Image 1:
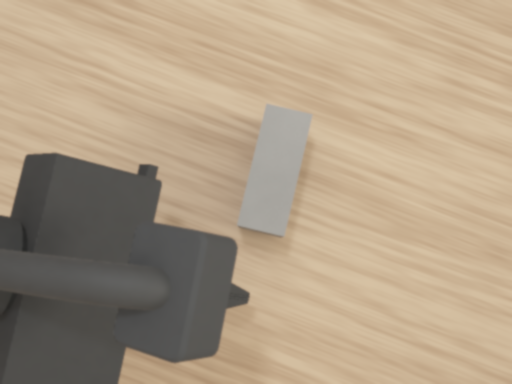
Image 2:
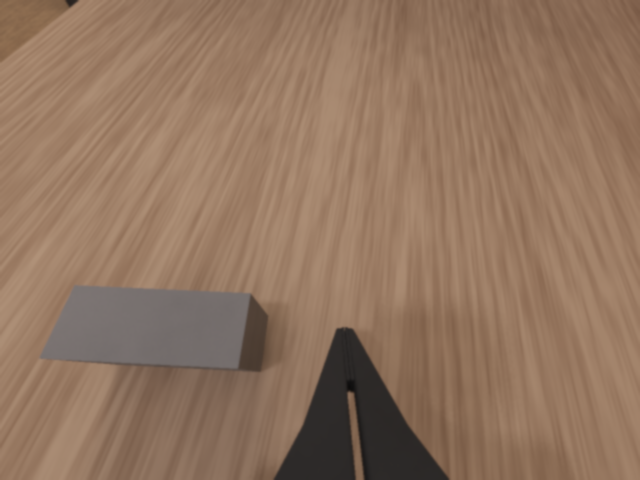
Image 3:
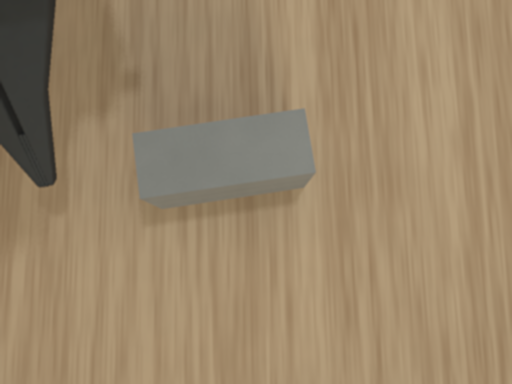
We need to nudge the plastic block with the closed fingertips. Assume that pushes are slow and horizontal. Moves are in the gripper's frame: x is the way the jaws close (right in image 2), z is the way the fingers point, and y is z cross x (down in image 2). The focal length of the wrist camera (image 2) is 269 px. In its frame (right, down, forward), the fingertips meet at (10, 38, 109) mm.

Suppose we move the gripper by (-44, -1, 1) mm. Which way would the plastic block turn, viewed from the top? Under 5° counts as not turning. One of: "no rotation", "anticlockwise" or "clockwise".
no rotation

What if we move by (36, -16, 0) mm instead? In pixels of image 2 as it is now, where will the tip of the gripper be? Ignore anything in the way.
(441, 301)

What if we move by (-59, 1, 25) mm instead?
(221, 297)

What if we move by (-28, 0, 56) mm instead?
(289, 264)
